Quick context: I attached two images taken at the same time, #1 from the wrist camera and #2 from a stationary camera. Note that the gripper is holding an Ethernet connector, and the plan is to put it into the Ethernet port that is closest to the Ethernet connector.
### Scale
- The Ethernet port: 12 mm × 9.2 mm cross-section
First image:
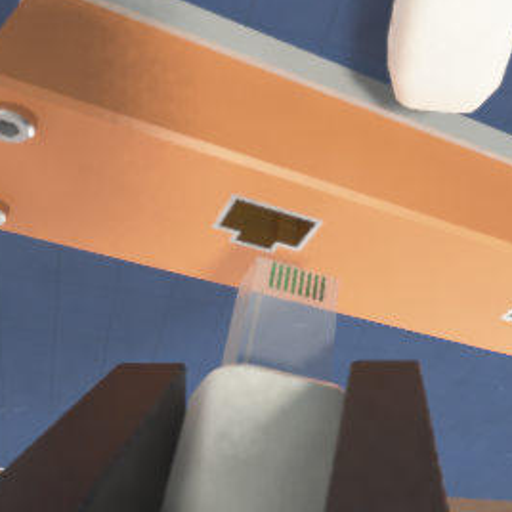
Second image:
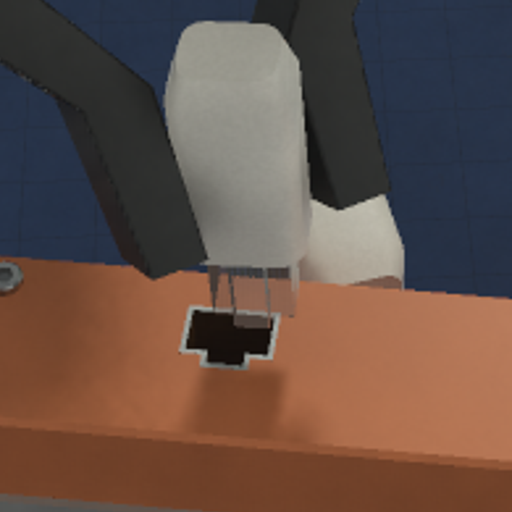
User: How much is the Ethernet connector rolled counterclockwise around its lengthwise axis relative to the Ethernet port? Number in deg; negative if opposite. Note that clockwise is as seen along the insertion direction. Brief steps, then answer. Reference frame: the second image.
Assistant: Across its tip, its midline runs from [216, 296] to [297, 299]
Matched to the Ethernet port, that would run from [216, 295] to [297, 300]
So it's rolled about 1° counterclockwise
=> 1
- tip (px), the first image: [290, 278]
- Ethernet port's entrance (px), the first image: [268, 224]
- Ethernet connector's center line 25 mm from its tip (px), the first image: [255, 498]
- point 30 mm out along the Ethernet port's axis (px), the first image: [229, 465]
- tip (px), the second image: [257, 298]
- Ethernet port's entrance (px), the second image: [230, 332]
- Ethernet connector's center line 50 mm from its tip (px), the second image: [229, 57]
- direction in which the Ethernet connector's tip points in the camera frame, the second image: [0.00, 0.71, 0.70]
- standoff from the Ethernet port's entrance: 7.8 mm
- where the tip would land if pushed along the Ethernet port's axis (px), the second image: [258, 331]
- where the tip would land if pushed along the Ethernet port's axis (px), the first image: [296, 229]
